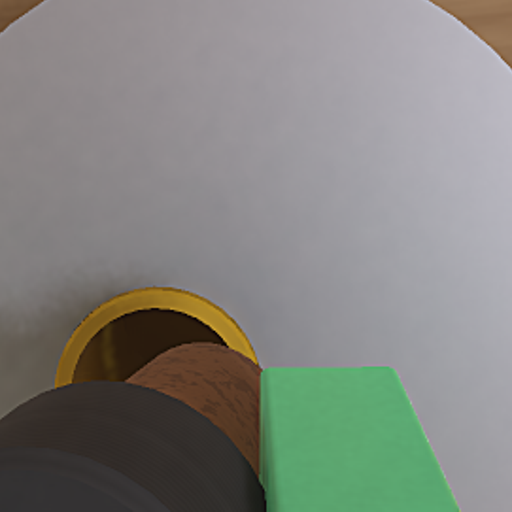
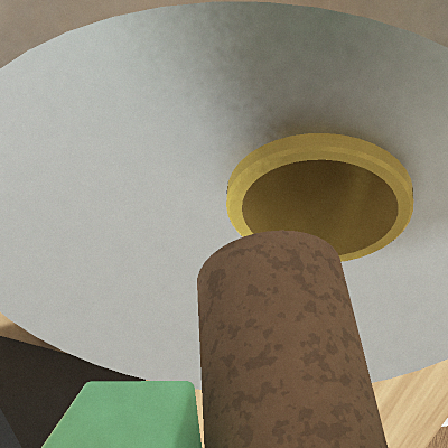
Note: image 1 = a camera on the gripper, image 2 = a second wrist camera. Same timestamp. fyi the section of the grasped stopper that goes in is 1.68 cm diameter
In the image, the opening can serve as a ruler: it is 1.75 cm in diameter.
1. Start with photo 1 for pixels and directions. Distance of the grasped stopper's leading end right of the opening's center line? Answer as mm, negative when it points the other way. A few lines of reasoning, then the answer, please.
Tip at (205, 424), opening at (157, 395)
Gap along the axis ≈ 8.8 mm
Pushed straight in, it lands at (209, 400)
Its miss has a component of 52.1 px right
Scale that way ≈ 9.99 px/mm
Offset = 52.1 / 9.99 = 5.2 mm
So: 5.2
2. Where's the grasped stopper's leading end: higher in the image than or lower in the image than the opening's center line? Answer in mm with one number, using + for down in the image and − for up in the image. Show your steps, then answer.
Tip at (205, 424), opening at (157, 395)
Gap along the axis ≈ 8.8 mm
Pushed straight in, it lands at (209, 400)
Its miss has a component of 3.7 px down in the image
Scale that way ≈ 10.06 px/mm
Offset = 3.7 / 10.06 = 0.4 mm
So: 0.4
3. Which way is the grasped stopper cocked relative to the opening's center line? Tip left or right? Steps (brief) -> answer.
Tip at (205, 424)
20 mm back along its center line: (151, 498)
If it were straight, that would be at (193, 497)
The difference has a component of 42.4 px left
At about 13.0 px/mm, that's 42.4 / 13.0 = 3.3 mm
Its rear end leans asin(3.3 / 20) = 9° that way, so its tip points right
So: right
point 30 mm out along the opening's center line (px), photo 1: (123, 495)
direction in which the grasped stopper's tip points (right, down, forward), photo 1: [0.24, 0.00, 0.97]
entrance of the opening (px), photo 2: (320, 211)
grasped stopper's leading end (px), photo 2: (270, 276)
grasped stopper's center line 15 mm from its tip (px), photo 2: (288, 402)
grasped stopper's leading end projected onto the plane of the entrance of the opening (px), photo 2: (273, 210)
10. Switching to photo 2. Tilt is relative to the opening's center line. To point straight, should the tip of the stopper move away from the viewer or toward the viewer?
toward
